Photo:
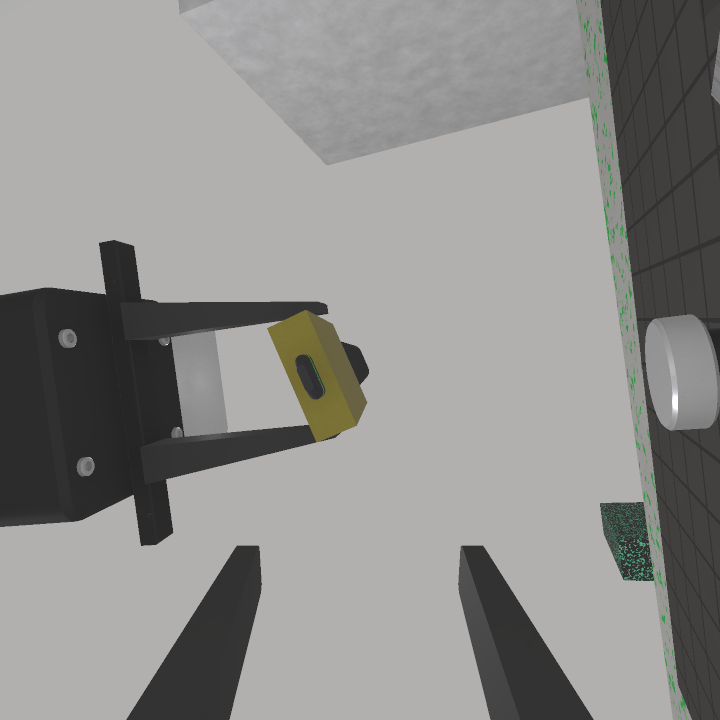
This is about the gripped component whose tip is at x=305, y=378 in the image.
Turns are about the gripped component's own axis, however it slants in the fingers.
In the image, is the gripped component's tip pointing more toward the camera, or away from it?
toward
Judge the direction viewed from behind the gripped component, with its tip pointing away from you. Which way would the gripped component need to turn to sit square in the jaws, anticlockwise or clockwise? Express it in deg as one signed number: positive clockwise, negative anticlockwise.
-17
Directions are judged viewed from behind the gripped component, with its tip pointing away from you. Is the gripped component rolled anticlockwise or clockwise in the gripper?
clockwise
